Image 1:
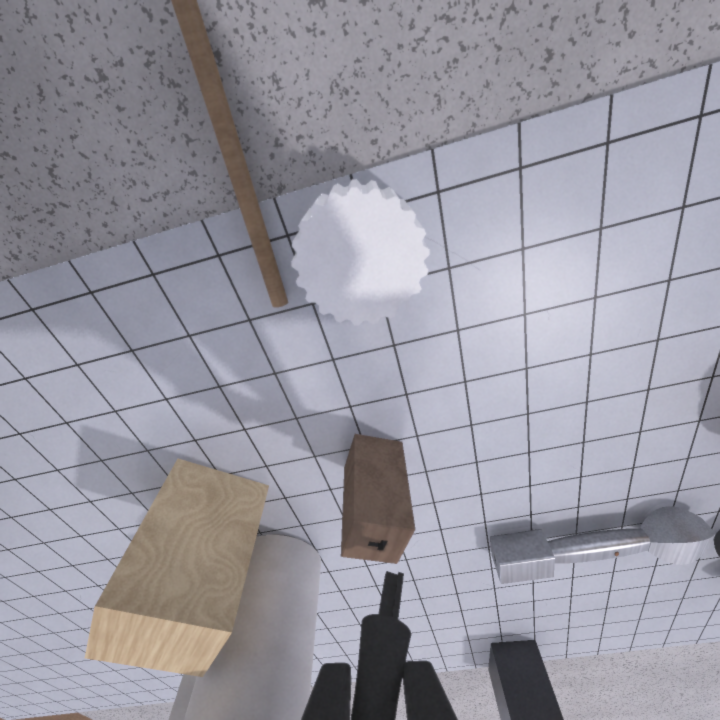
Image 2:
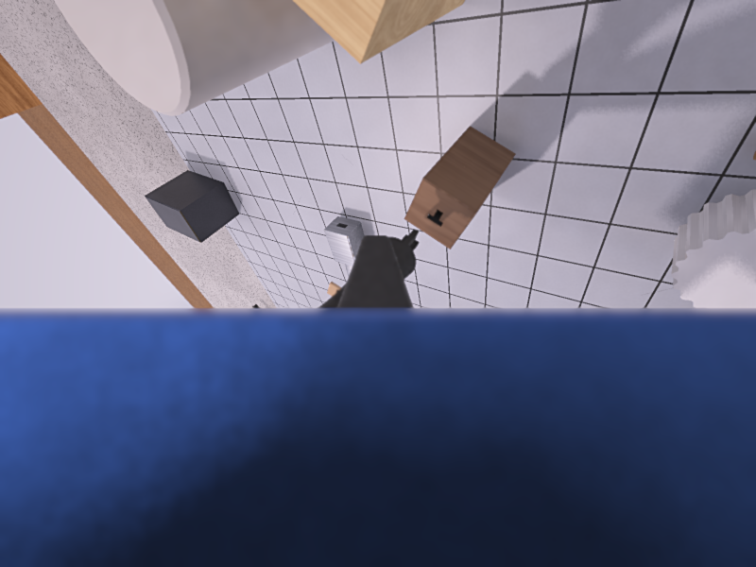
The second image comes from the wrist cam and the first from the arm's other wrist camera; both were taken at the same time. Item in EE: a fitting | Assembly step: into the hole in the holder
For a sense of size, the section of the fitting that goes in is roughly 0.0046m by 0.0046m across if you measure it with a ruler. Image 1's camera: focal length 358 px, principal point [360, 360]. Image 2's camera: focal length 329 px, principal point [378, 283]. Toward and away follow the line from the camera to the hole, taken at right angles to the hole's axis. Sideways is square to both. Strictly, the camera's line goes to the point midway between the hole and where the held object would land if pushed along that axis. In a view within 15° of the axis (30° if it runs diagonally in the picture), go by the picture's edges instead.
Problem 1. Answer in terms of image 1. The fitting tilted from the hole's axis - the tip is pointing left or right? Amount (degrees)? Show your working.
Tip at [393, 575]
20 mm back along its center line: [380, 663]
If it were straight, that would be at [401, 668]
The difference has a component of 20.4 px left
At about 4.49 px/mm, that's 20.4 / 4.49 = 4.5 mm
Its tail end leans asin(4.5 / 20) = 13° that way, so its tip points right
=> Right, 13°

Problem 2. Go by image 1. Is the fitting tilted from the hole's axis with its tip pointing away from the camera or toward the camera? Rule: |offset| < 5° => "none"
none

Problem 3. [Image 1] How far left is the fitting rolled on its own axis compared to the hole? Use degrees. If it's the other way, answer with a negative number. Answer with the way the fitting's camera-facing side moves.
4

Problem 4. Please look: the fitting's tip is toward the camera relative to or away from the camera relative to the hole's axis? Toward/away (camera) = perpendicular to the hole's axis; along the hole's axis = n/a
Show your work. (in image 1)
Image 1: tip at [393, 575], hole at [376, 544]
Image 2: tip at [413, 236], hole at [437, 216]
Let g be the gap along the axis, d the offset away from image 1's camera, and s the offset to the right in image 1
s ≈ 4.1 mm
In image 1 it looks 7.4 mm out along the axis: 0.86 g + 0.51 d - 0.01 s = 7.4
In image 2 it looks -1.9 mm across the axis (right is positive): -0.92 d + 0.39 s = -1.9
Solving: g = 6.4 mm, d = 3.8 mm
=> Away
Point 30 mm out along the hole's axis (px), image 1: [383, 683]
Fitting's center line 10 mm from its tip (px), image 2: [399, 252]
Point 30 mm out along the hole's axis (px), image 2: [382, 287]
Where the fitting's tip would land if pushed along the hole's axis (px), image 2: [423, 223]
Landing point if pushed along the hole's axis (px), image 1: [391, 551]
